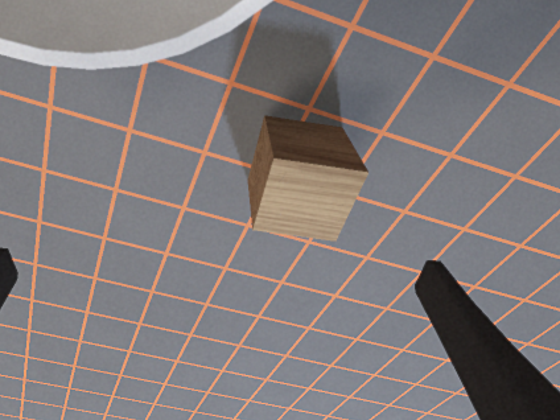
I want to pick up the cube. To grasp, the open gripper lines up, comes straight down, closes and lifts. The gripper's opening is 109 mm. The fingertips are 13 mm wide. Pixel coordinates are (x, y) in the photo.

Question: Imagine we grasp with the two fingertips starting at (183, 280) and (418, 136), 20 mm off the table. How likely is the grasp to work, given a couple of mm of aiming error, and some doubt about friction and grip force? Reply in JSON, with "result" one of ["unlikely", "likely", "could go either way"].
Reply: {"result": "could go either way"}
